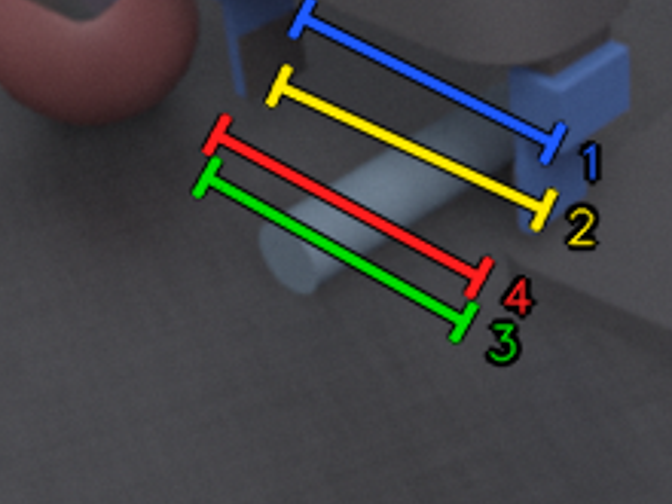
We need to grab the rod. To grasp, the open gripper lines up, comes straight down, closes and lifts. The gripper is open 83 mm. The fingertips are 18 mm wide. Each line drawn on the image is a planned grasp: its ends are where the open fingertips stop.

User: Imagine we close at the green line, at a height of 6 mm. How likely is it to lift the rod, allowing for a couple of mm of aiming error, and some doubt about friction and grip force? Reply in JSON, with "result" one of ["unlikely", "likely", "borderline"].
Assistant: {"result": "likely"}
